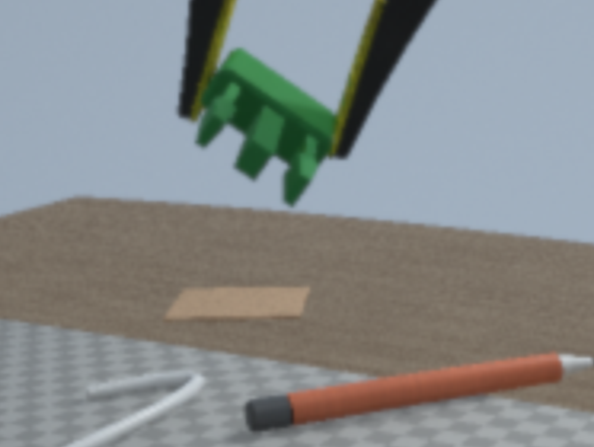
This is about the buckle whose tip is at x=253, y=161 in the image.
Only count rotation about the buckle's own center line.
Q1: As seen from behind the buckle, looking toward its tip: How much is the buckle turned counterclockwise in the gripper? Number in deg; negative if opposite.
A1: 20
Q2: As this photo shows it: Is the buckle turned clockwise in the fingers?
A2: yes
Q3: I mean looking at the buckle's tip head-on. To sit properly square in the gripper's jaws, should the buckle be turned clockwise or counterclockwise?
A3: counterclockwise
